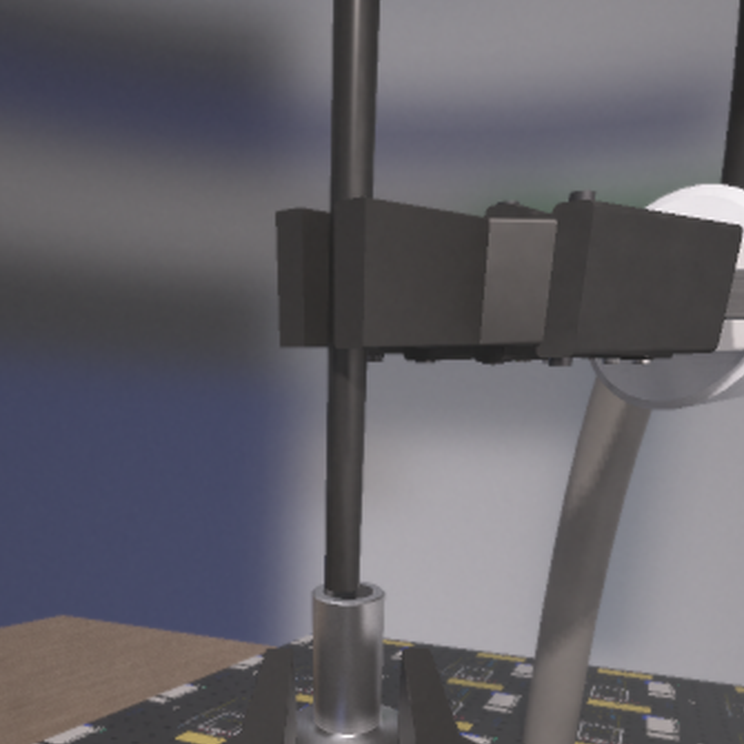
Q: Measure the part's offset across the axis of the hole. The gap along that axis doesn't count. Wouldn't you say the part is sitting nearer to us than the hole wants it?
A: Yes
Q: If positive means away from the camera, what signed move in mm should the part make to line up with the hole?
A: +4.5 mm
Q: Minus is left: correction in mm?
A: 1.4 mm
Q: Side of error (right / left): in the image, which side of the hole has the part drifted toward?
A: Left
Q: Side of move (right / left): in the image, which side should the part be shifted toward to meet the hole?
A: Right
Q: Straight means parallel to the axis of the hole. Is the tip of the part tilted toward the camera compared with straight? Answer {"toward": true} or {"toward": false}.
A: {"toward": true}
